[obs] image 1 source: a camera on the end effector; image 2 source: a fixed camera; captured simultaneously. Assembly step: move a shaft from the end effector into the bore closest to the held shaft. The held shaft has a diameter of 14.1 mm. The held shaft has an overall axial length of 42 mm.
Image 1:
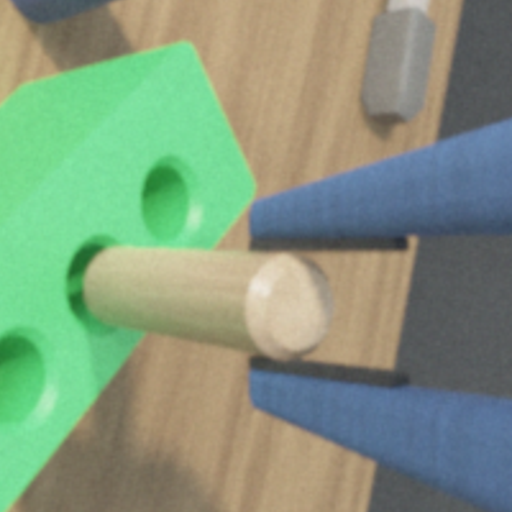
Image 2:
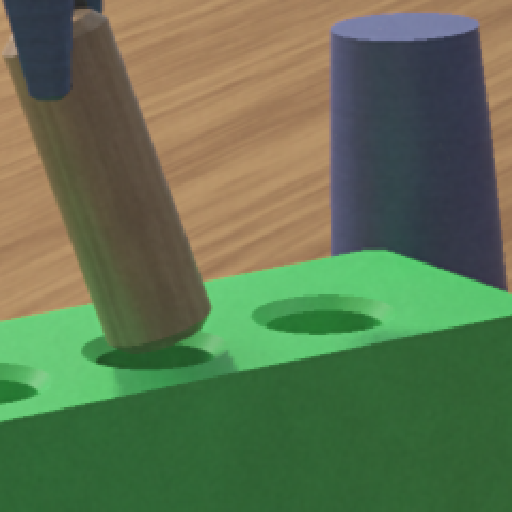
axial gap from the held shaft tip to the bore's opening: 1.6 mm
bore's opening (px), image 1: (101, 285)
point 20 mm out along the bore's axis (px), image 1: (198, 289)
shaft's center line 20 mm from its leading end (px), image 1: (186, 294)
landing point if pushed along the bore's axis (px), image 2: (164, 348)
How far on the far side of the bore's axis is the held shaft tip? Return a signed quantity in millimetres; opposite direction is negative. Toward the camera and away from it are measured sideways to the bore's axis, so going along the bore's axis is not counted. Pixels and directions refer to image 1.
1.3
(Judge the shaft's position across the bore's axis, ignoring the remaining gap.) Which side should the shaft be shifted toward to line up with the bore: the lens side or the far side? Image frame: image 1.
the lens side
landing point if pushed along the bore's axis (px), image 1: (106, 285)
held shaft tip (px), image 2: (163, 336)
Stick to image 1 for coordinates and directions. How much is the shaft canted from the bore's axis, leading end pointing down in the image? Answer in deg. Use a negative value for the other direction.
-3
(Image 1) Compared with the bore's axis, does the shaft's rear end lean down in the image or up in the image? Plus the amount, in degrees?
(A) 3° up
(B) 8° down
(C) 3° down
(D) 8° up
C
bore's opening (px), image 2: (154, 348)
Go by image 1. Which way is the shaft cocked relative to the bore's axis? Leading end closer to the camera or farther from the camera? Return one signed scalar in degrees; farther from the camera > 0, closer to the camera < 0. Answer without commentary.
16
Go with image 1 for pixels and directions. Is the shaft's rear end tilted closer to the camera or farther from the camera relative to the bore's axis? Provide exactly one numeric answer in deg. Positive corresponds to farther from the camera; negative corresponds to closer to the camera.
-16
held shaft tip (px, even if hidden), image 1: (113, 286)
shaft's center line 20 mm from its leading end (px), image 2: (110, 189)
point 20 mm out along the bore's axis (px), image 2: (144, 193)
